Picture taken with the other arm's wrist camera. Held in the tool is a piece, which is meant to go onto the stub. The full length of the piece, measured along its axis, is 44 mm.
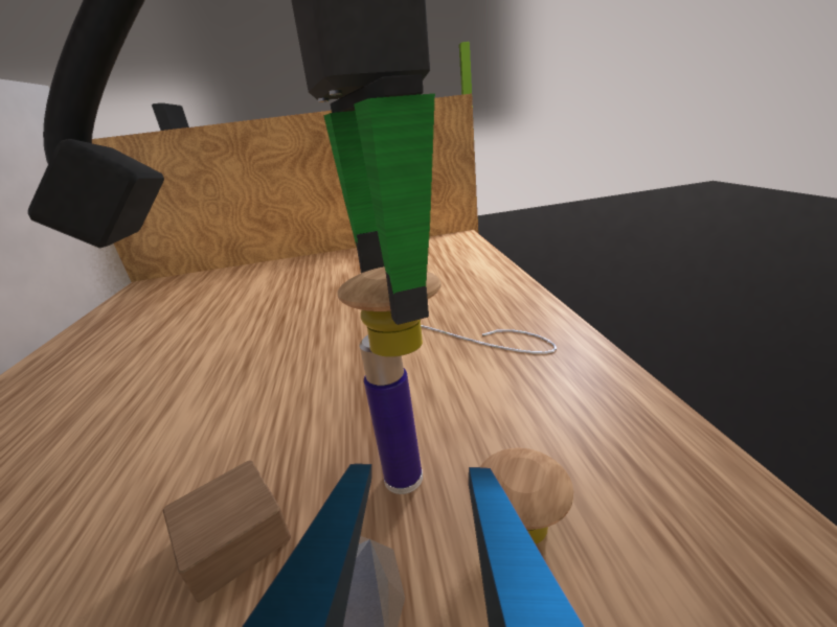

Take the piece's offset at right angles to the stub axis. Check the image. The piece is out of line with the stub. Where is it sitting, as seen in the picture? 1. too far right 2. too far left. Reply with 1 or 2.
1
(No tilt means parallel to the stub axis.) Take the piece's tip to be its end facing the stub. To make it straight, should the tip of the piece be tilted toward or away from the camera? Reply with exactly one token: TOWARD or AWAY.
AWAY
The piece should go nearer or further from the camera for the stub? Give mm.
Further, 15.5 mm.
